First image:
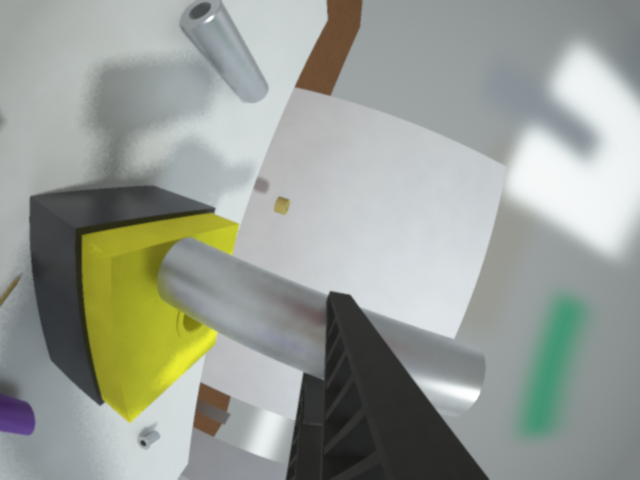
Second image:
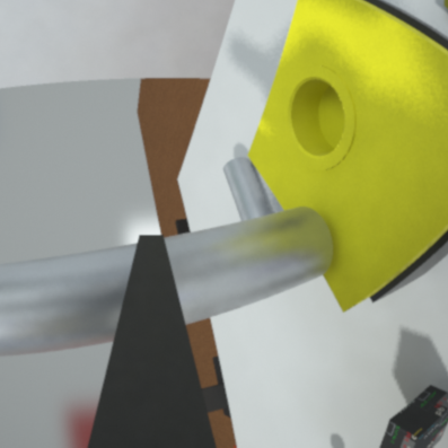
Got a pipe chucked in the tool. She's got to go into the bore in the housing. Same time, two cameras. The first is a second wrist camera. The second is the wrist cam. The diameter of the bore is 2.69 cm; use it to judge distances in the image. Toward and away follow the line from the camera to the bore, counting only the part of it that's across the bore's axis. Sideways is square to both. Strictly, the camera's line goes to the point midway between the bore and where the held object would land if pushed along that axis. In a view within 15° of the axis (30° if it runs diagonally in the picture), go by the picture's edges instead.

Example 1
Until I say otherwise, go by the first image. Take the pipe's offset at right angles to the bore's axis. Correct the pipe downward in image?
Yes
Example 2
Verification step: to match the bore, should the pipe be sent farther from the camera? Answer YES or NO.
YES
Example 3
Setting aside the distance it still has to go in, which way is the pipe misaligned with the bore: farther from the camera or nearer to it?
Nearer
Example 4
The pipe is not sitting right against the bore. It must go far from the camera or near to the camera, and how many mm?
Far from the camera, by 42.2 mm.
